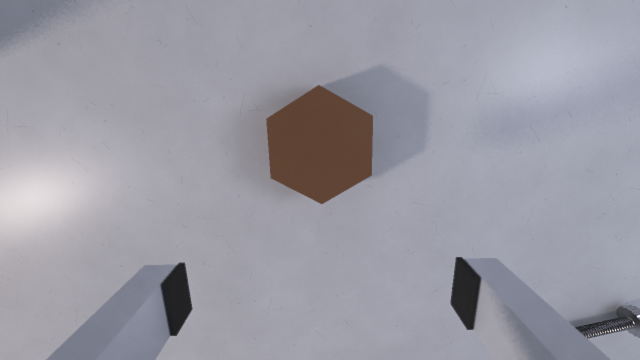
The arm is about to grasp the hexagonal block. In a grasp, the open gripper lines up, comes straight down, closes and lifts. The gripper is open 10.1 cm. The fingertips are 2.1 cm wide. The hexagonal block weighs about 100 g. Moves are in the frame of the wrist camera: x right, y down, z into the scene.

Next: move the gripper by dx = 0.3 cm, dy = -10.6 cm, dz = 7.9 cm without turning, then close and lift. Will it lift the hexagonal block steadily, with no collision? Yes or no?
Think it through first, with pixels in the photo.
Open fingertips: (247, 79) and (401, 76)
Their height above the table: 1.1 cm
Way in: clear.
The fingers overlap it by 1.9 cm from their tips.
They meet a corner or a slope.
That's too steep for friction to hold.
Answer: No

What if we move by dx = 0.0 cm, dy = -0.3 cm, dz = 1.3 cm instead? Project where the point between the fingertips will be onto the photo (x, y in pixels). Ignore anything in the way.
(321, 265)

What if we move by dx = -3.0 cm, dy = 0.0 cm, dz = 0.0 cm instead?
(243, 283)
